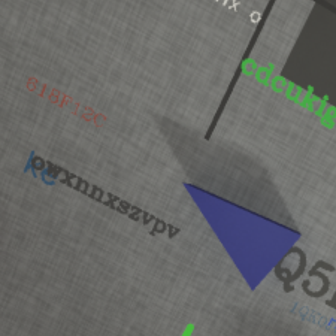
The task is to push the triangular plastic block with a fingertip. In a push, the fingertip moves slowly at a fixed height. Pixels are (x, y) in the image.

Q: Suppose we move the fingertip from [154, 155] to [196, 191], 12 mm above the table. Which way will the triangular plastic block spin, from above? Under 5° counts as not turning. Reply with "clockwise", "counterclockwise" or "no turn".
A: no turn
